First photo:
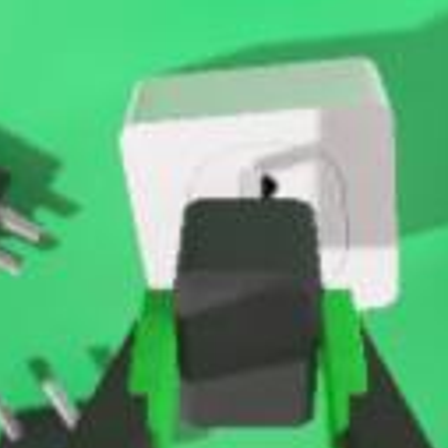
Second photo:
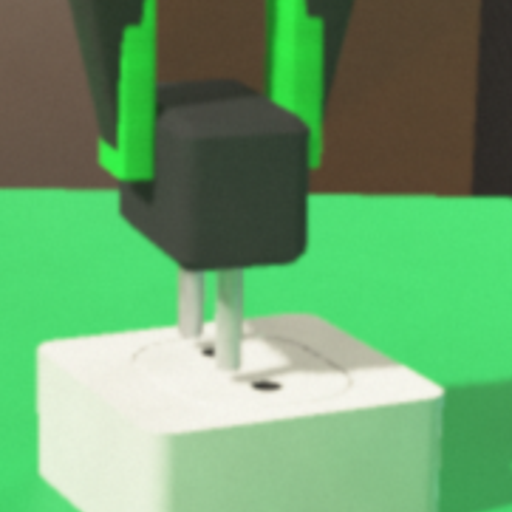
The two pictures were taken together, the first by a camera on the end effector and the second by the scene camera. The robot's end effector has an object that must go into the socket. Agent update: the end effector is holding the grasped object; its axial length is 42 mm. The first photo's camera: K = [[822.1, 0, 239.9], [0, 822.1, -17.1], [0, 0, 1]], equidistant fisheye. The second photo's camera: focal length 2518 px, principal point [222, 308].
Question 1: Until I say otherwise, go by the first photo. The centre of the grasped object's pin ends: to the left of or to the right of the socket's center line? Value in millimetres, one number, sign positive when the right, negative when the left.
-4.2

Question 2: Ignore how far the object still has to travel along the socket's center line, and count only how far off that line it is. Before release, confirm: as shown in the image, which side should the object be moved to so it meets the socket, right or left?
Right

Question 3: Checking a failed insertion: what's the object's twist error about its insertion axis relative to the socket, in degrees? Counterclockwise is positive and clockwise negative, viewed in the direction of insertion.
-6°

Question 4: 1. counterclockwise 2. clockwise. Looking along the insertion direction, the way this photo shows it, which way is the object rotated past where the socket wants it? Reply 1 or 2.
2

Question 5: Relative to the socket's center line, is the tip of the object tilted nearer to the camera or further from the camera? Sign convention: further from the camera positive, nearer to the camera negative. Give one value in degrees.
0

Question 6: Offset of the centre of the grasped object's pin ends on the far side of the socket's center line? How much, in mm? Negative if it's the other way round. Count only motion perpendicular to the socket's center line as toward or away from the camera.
-4.0

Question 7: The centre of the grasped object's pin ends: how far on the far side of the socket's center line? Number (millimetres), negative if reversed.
-4.0
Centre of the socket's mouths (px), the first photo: [269, 226]
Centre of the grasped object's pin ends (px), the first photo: [248, 216]
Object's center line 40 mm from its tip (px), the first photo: [248, 354]
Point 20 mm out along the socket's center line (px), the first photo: [272, 287]
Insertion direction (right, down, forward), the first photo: [0.01, -0.30, 0.95]
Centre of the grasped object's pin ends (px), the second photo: [209, 351]
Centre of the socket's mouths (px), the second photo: [241, 369]
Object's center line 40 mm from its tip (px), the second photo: [212, 114]
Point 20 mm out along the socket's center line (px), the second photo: [243, 252]
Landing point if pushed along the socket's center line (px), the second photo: [209, 364]
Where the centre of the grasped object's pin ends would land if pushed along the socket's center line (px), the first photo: [248, 210]

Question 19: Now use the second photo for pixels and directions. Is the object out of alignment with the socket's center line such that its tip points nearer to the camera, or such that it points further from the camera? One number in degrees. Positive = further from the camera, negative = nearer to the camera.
0

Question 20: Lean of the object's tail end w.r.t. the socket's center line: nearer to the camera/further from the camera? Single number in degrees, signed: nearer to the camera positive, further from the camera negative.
0
